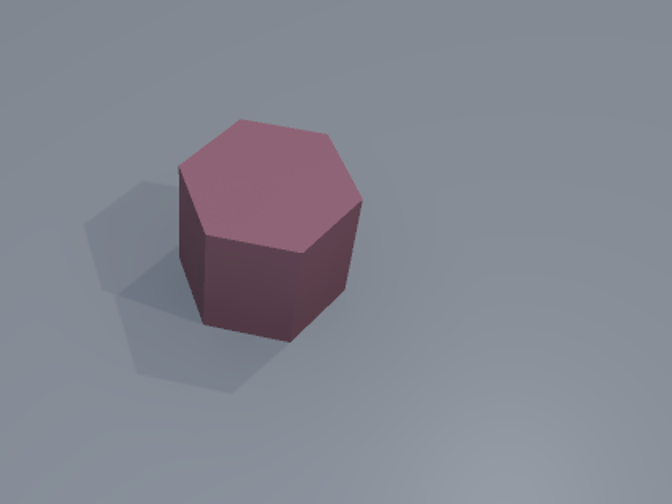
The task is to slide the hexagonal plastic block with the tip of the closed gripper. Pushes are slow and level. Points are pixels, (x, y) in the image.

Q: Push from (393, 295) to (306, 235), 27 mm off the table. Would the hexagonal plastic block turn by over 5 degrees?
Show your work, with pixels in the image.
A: In the image, it goes mostly left.
The center of mass is at (265, 230). Projected to the push's height, it's at (267, 207).
The push's line passes through the center of mass.
Pushing left, through the center of mass, slides it with almost no turn.
Answer: No
